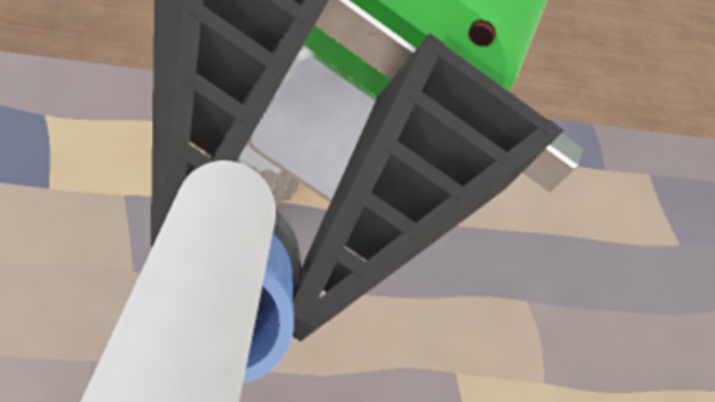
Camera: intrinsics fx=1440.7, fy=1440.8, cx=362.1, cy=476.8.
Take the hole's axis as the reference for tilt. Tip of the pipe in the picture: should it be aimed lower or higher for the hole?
lower
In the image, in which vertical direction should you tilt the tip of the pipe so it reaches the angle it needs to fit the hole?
Down
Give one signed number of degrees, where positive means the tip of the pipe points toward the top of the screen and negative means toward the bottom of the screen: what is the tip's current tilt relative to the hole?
3.9
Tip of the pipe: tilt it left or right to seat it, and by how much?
Left by 2.9°
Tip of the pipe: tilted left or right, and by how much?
Right by 2.9°
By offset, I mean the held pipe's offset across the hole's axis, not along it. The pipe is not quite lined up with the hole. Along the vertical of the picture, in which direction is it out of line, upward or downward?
Upward
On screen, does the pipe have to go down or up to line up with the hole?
Down
